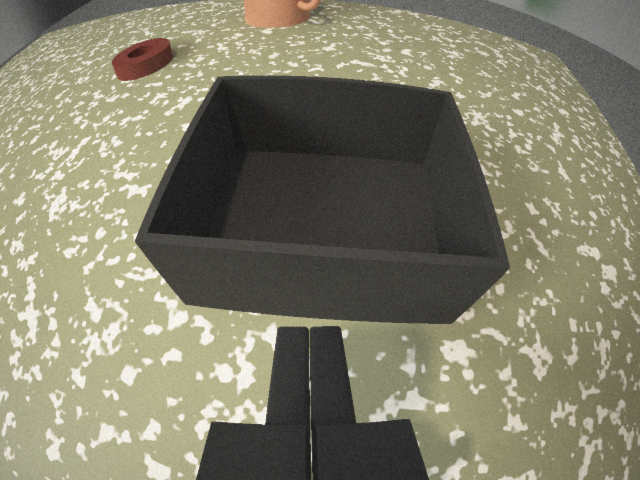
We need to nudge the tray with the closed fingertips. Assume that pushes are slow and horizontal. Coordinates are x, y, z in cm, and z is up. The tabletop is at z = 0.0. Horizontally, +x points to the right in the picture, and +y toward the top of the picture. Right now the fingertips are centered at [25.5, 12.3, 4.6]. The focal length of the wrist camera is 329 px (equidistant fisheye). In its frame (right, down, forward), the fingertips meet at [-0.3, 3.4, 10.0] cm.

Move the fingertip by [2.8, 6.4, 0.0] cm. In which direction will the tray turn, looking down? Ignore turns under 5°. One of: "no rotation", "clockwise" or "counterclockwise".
counterclockwise

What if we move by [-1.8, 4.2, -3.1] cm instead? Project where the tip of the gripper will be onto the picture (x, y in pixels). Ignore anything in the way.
[270, 274]

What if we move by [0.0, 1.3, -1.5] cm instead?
[309, 323]

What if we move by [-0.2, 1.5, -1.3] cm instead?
[305, 316]

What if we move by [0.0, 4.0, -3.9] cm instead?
[310, 285]
